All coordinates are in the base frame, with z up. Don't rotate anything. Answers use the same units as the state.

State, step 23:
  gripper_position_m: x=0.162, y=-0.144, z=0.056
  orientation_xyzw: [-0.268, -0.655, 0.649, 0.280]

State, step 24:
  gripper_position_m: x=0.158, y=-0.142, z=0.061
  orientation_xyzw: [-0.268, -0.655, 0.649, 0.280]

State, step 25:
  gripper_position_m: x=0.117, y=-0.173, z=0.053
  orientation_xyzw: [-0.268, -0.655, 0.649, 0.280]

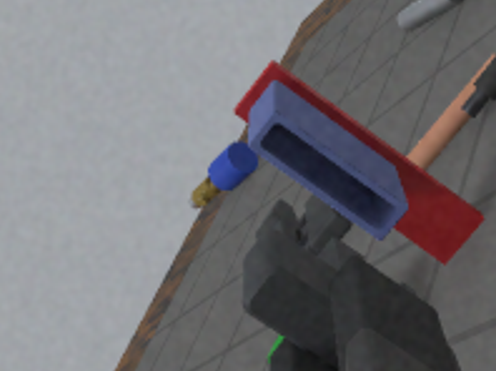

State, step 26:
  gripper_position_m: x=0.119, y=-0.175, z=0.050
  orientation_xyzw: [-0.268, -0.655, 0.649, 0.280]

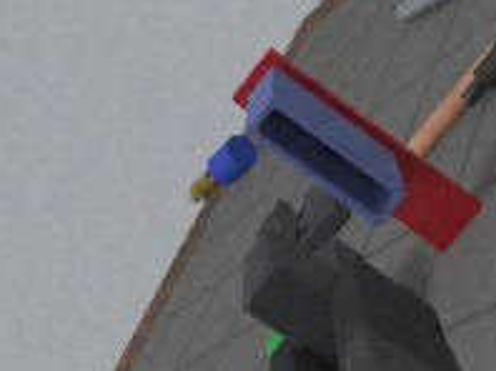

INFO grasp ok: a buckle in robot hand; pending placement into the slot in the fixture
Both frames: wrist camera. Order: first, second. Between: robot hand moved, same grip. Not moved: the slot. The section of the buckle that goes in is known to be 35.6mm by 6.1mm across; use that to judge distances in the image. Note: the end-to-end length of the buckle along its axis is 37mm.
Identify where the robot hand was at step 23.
x=0.162, y=-0.144, z=0.056
